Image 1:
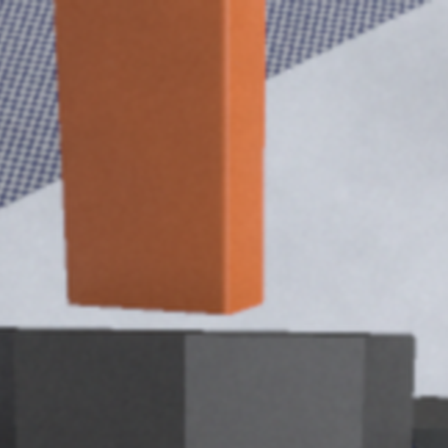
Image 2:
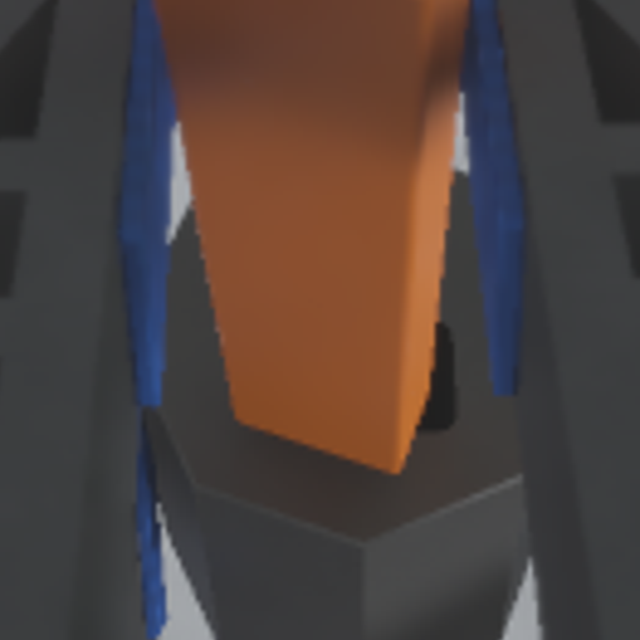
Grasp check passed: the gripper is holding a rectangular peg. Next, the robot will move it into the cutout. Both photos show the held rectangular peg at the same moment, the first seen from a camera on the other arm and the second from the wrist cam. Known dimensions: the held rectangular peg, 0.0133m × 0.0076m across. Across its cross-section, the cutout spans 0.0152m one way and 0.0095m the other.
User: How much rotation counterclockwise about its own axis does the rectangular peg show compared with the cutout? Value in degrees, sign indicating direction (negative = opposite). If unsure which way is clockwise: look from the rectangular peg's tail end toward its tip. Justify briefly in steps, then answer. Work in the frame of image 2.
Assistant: Across its tip, its midline runs from (250, 374) to (415, 429)
Matched to the cutout, that would run from (244, 404) to (419, 399)
So it's rolled about 21° clockwise
So: -21

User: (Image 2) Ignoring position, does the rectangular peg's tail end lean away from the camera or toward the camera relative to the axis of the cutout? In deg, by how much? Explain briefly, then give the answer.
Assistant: If it were straight, the rectangular peg would be seen about 24° from end-on
It's seen about 16° from end-on
Its tail end leans 24 - 16 = 8° toward the camera, so its tip points away from the camera
So: toward, 8°

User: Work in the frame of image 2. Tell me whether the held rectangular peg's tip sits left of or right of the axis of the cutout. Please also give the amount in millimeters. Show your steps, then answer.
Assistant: Tip at (332, 401), cutout at (357, 377)
Gap along the axis ≈ 1.9 mm
Pushed straight in, it lands at (332, 411)
Its miss has a component of 24.9 px left
Scale that way ≈ 13.0 px/mm
Offset = 24.9 / 13.0 = 1.9 mm
So: left, 1.9 mm

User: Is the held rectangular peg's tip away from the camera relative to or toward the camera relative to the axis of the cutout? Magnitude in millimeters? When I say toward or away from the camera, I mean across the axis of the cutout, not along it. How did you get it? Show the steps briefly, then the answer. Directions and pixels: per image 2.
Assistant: Image 2: tip at (332, 401), cutout at (357, 377)
Image 1: tip at (166, 304), cutout at (193, 329)
Let g be the gap along the axis, d the offset away from image 2's camera, and s the offset to the right in image 2
s ≈ -1.9 mm
In image 2 it looks -1.8 mm out along the axis: 0.42 g + 0.91 d + 0.01 s = -1.8
In image 1 it looks 1.9 mm out along the axis: 1.0 g = 1.9
Solving: g = 1.9 mm, d = -2.8 mm
So: toward, 2.8 mm

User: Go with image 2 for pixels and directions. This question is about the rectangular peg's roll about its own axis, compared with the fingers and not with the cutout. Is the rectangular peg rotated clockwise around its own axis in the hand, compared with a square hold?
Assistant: yes
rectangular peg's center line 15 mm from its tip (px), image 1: (162, 89)
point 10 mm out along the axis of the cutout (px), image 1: (193, 195)
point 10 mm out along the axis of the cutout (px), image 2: (356, 321)
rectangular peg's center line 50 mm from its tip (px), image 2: (322, 160)
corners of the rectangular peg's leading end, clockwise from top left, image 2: (267, 329), (431, 384), (398, 475), (232, 419)
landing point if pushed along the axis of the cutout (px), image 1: (166, 329)

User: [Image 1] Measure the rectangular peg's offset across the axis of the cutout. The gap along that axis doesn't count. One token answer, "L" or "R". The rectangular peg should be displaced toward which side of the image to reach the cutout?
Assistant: R
